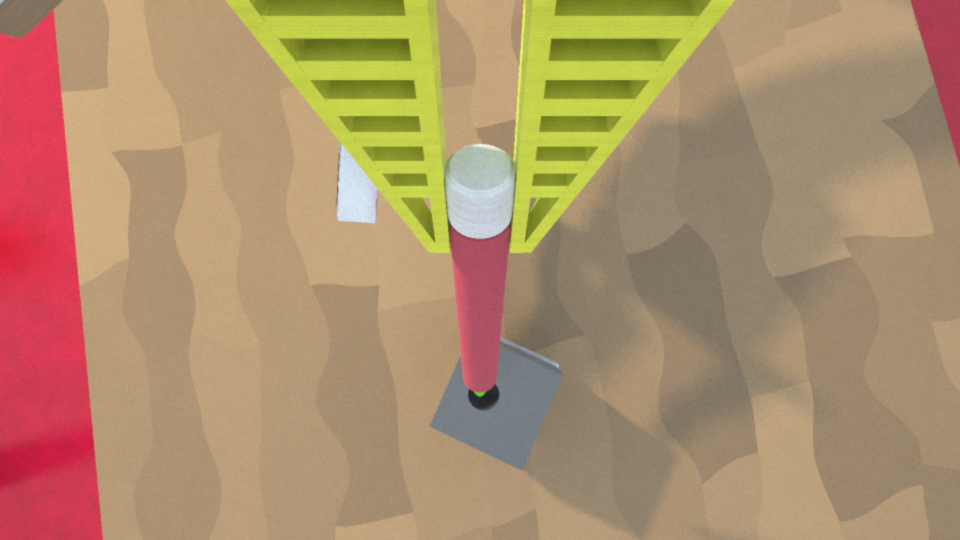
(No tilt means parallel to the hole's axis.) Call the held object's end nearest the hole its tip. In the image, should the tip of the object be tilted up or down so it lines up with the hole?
up
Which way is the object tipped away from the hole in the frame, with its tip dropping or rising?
dropping
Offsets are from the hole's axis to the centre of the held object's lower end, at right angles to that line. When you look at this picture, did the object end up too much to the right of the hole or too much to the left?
right
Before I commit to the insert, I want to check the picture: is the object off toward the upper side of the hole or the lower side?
It's off toward the upper side in the picture.
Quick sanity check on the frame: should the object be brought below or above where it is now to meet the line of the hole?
Below
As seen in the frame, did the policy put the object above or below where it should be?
Above
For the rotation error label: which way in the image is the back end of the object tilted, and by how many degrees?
Right, 4°
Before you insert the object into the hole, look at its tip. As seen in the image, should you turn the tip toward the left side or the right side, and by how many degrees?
The right side, 4 degrees
